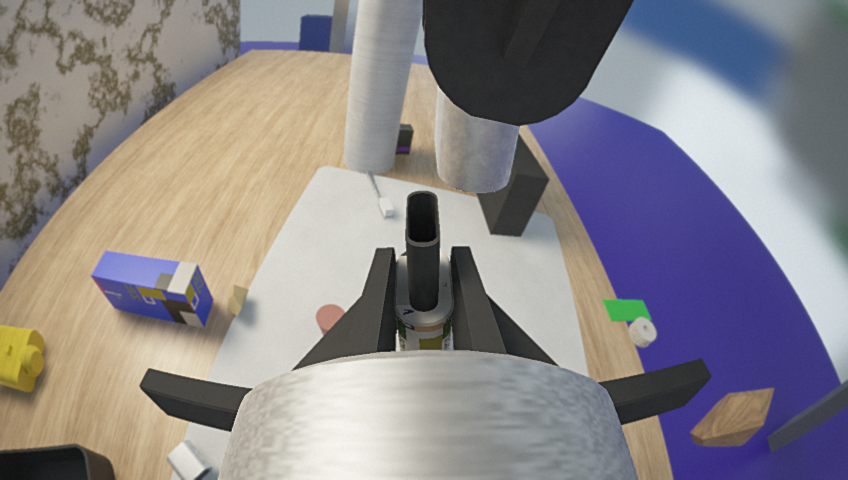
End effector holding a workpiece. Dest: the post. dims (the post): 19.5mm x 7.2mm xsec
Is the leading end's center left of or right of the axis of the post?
right
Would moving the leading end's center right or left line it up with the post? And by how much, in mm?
9.1 mm left
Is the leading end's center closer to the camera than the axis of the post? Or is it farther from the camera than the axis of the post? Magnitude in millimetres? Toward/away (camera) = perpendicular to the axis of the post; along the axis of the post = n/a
1.1 mm farther
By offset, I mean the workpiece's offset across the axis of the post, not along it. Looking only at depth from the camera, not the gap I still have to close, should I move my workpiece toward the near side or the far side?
Toward the near side.
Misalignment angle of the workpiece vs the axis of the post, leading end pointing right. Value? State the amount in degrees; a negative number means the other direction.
-2.6
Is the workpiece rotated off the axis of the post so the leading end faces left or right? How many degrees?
2.6° left
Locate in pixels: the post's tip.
(422, 215)
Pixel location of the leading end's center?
(468, 156)
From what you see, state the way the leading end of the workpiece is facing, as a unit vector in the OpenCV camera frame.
[-0.03, 0.73, 0.68]
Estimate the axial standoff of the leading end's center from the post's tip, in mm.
14.1
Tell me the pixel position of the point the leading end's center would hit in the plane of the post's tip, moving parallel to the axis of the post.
(464, 214)
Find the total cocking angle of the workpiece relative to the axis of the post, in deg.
2.7
